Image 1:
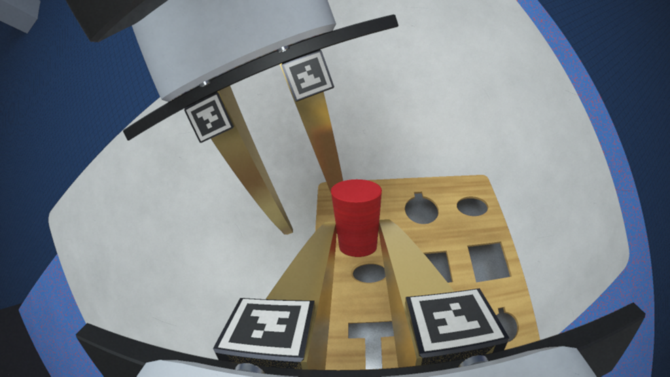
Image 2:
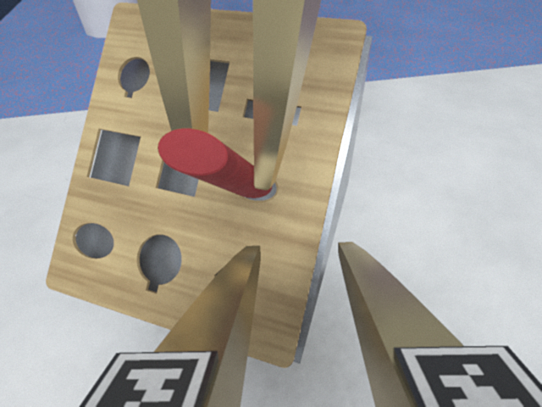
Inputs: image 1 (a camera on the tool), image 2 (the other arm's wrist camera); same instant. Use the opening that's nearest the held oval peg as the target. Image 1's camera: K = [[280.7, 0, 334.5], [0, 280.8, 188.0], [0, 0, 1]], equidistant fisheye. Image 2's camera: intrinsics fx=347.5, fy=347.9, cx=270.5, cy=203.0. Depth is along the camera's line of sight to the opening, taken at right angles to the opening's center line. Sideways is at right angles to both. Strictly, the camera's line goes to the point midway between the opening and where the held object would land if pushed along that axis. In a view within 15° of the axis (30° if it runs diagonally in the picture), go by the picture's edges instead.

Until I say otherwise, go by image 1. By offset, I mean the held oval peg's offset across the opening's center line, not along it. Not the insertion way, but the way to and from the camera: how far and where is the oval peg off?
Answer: 1.0 mm too far from the camera
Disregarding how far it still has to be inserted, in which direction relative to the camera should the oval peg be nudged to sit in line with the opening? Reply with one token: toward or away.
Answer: toward
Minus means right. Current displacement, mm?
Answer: 6.3 mm
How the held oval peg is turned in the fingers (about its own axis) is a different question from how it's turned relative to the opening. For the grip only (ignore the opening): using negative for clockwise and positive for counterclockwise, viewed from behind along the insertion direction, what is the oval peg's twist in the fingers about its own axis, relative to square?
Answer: -2.9°
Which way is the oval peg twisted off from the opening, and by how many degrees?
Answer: Clockwise, 2.9°
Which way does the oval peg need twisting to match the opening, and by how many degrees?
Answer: Counterclockwise, 2.9°
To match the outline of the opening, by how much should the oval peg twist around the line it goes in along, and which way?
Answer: Anticlockwise, 2.9°.
